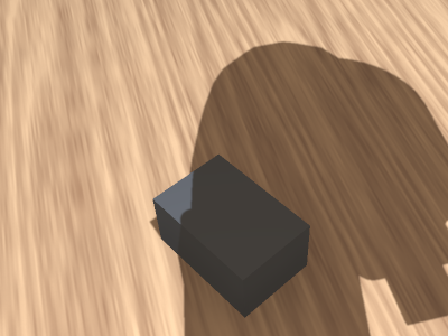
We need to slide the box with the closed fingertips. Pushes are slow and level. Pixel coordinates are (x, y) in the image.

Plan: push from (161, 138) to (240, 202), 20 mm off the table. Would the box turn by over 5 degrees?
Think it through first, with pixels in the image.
In the image, it goes mostly right.
The center of mass is at (231, 232). Projected to the push's height, it's at (230, 227).
The push's line passes above the center of mass.
Pushing right, above the center of mass, turns it clockwise.
Answer: Yes.
